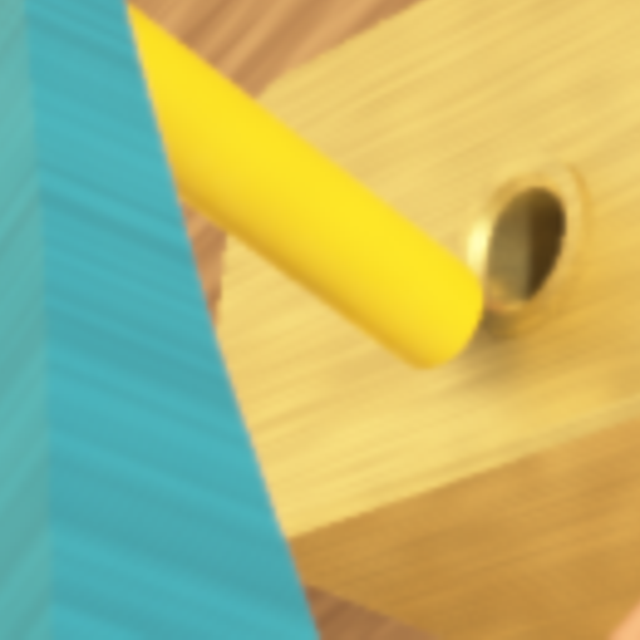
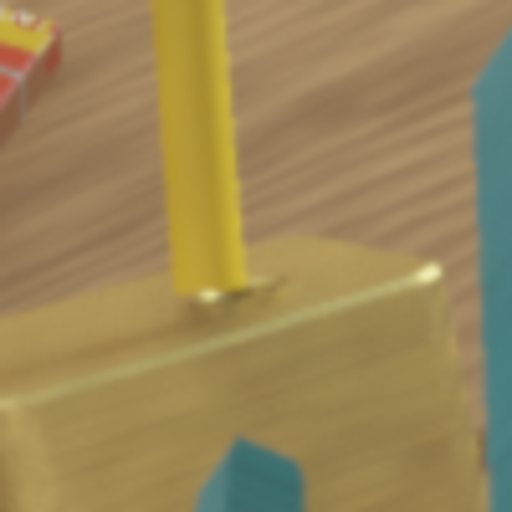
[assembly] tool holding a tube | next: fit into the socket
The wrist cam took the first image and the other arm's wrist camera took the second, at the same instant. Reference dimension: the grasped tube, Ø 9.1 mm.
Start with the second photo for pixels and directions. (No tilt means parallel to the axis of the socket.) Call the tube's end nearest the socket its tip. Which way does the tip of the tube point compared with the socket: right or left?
Left
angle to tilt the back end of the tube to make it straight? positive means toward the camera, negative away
+8°
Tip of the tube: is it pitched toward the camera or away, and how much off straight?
Toward, 8°
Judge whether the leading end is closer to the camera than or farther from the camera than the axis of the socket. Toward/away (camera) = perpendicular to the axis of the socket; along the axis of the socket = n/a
Closer
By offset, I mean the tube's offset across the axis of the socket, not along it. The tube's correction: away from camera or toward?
Away from the camera.
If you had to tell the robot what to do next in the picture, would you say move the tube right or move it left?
I'd say move it right.
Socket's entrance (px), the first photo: [516, 240]
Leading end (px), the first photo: [436, 314]
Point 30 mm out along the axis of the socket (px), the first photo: [223, 96]
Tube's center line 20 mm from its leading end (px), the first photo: [274, 192]
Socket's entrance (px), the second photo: [242, 288]
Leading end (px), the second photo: [210, 289]
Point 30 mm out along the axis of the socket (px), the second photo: [196, 65]
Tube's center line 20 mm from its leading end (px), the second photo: [197, 133]
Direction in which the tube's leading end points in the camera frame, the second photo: [0.08, 0.99, -0.11]
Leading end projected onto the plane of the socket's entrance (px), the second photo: [213, 306]
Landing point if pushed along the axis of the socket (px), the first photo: [457, 324]
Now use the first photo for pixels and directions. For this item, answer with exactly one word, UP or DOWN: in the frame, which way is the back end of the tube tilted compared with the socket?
UP
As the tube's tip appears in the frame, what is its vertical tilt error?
Tip tilted down
